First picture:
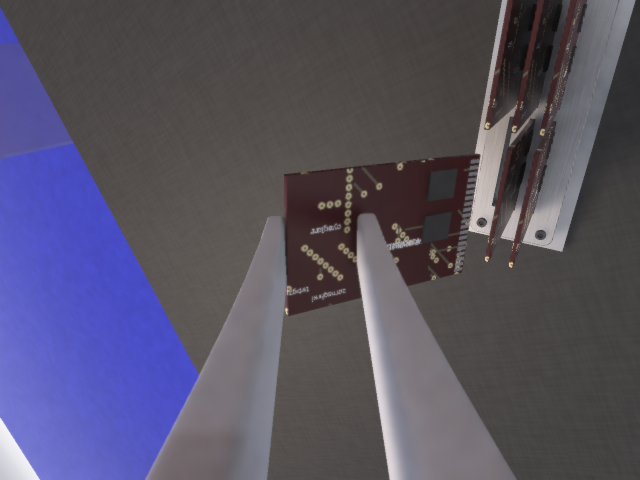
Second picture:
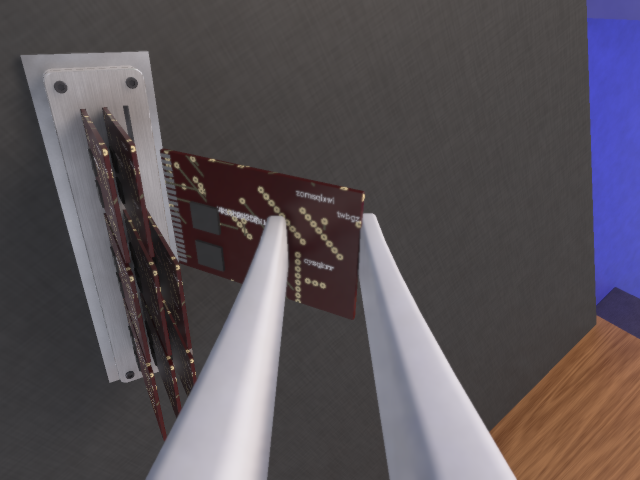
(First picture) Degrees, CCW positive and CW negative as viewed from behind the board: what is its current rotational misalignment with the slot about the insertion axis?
2°
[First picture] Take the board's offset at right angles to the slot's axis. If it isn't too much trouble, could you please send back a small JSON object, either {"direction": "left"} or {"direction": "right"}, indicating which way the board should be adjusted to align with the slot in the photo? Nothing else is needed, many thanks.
{"direction": "left"}
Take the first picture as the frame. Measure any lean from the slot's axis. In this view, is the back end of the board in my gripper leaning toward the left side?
Yes
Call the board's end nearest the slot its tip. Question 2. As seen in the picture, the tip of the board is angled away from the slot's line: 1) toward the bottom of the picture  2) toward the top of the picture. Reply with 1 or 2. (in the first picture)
1
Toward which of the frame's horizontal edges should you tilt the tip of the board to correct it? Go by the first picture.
Toward the top edge
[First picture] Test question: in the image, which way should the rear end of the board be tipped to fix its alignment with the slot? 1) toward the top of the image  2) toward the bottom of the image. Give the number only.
2
